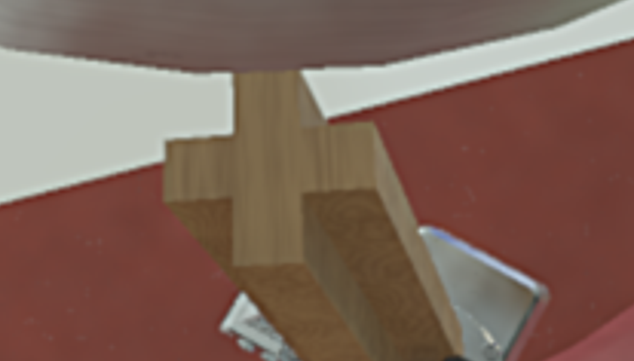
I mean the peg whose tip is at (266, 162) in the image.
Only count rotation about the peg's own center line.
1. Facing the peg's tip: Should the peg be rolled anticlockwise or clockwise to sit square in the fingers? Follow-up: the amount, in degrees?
Clockwise, 31°
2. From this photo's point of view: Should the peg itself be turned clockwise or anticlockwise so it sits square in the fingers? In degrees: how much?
Clockwise, 31°
